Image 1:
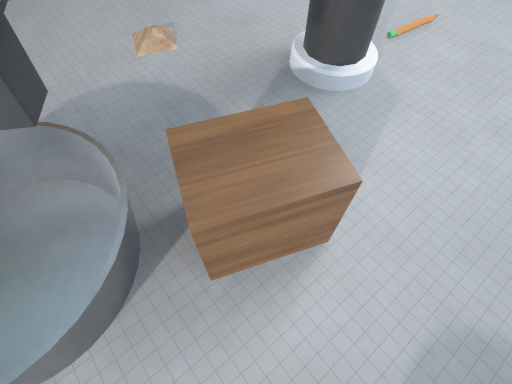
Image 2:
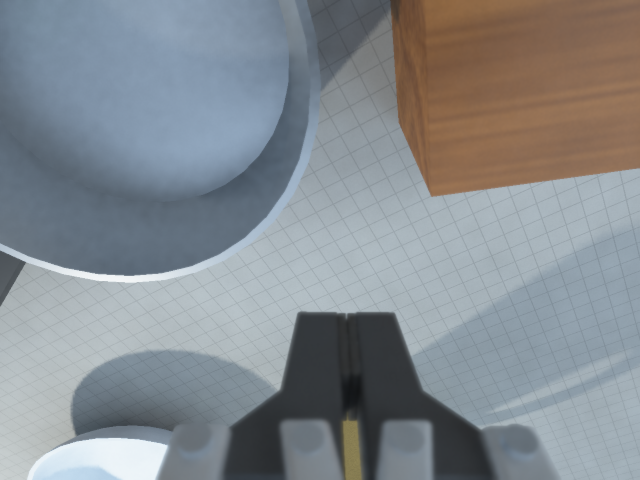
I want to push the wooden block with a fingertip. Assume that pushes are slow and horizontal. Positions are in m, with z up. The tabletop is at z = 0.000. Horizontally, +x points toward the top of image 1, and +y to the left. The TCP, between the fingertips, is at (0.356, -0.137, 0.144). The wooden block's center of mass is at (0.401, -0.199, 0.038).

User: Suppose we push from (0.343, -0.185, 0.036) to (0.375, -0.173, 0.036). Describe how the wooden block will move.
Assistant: It slides, and turns clockwise by about 15° (seen from above).
